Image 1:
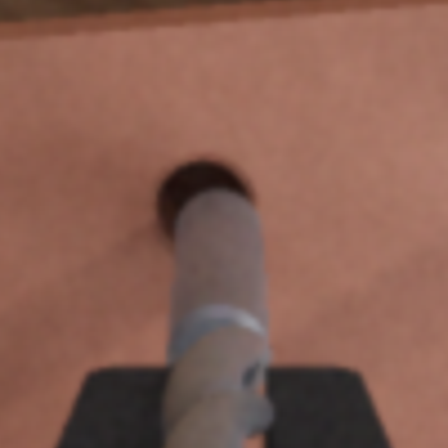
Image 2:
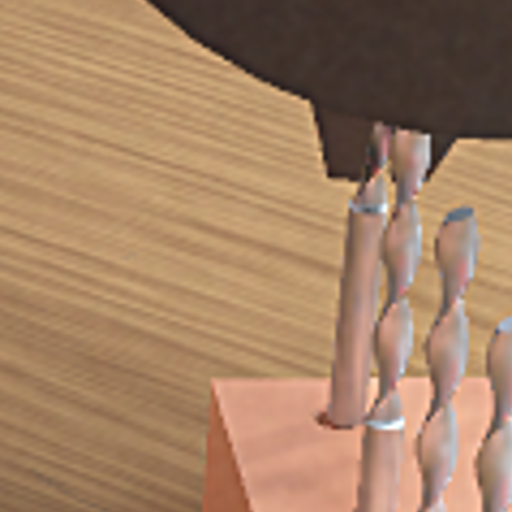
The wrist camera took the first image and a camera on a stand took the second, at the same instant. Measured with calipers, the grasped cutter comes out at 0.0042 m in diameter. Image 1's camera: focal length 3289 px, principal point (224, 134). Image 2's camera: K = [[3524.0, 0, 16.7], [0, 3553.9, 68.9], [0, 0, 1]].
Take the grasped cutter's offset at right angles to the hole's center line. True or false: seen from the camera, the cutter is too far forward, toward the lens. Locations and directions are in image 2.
True
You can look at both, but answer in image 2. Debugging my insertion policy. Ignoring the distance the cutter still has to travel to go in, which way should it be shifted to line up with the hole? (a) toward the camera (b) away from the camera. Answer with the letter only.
b
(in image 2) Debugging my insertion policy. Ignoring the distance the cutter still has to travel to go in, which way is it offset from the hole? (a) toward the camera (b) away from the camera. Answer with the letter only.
a
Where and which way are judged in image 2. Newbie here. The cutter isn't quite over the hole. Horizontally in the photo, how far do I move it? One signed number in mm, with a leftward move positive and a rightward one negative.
+1.0 mm
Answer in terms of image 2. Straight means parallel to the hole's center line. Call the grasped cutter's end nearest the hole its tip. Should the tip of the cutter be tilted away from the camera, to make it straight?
No
